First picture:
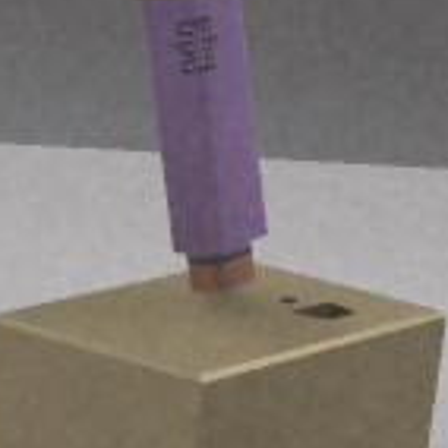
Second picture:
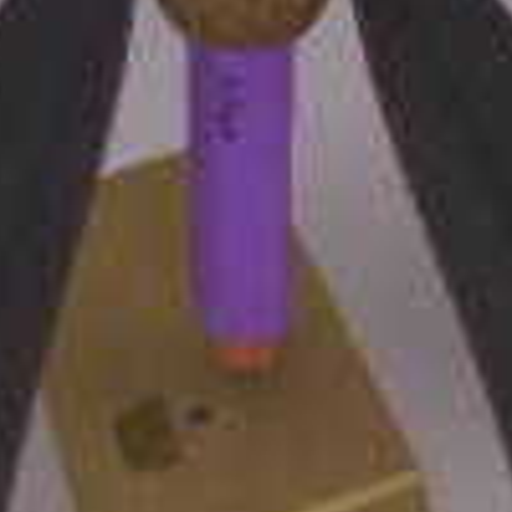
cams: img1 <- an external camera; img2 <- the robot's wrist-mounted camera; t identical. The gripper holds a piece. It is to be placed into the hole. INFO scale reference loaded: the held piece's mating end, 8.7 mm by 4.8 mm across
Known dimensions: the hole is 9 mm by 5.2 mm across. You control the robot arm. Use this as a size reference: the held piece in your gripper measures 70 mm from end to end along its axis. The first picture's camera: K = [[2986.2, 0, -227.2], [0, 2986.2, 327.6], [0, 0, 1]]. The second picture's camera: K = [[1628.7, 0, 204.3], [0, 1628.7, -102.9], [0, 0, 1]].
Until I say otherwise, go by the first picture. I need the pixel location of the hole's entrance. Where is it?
[325, 311]
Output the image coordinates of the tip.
[226, 284]
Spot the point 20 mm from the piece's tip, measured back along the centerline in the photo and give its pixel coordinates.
[206, 124]
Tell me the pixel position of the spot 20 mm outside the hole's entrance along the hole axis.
[346, 150]
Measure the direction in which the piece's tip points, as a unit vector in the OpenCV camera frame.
[0.15, 0.97, 0.19]
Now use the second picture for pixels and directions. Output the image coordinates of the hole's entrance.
[146, 436]
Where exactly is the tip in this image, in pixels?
[236, 345]
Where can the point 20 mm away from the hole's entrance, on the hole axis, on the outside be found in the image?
[102, 287]
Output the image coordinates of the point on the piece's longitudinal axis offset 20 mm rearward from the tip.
[238, 170]
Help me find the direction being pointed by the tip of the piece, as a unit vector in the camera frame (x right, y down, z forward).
[0.00, 0.92, 0.40]
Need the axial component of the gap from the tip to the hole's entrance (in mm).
2
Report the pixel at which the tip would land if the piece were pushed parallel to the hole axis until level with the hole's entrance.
[239, 356]
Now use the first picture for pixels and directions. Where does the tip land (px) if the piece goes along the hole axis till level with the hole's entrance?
[224, 297]
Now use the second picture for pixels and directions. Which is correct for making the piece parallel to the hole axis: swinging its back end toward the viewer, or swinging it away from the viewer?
Toward
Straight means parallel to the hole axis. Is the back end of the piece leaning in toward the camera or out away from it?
away
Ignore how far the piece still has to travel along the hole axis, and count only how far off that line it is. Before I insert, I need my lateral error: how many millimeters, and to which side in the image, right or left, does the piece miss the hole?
11 mm, right
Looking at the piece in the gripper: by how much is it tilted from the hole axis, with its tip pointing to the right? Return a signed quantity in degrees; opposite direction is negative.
-12
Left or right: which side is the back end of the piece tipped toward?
Right
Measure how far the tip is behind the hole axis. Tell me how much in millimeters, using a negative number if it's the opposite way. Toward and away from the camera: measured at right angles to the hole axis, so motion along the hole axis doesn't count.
6
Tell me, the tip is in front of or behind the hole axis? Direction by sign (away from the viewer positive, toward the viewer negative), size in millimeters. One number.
6
